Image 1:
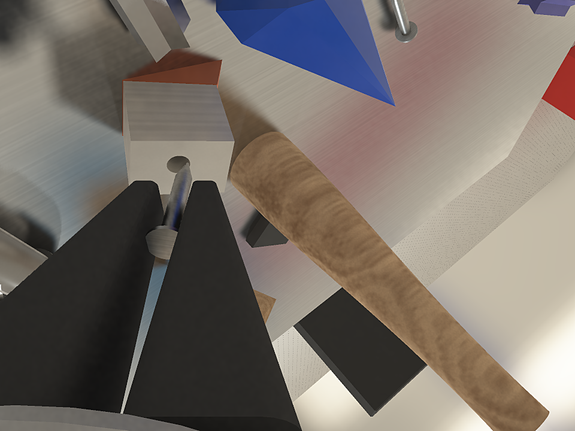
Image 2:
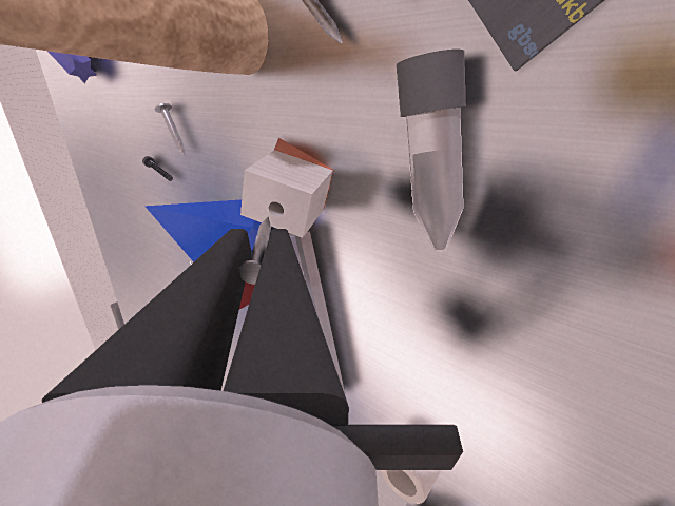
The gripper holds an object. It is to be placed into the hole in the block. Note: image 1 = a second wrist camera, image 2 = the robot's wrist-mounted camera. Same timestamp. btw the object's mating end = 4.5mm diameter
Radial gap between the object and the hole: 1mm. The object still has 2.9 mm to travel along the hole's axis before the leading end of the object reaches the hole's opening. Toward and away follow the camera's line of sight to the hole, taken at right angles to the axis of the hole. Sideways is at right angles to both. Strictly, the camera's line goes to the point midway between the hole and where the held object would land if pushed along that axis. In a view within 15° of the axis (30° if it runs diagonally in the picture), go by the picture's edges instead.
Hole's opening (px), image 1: [178, 164]
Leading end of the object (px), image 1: [187, 163]
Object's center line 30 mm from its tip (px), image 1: [167, 239]
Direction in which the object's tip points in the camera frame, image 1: [0.00, -0.66, 0.75]
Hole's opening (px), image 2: [276, 209]
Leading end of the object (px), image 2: [267, 217]
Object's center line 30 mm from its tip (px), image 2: [254, 269]
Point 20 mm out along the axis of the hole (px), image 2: [252, 233]
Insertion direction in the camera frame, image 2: [0.28, -0.52, 0.81]
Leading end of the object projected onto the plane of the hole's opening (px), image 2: [271, 214]
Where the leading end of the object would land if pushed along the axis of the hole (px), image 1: [185, 156]
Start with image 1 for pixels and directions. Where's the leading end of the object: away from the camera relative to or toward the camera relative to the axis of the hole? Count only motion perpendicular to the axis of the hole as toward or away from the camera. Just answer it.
Toward
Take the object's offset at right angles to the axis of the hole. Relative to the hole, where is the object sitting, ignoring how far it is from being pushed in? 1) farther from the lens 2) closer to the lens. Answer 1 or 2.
2
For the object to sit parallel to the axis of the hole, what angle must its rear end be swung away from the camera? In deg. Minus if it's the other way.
9
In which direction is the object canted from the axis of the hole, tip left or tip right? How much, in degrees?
Right, 16°
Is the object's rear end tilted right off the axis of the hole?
No
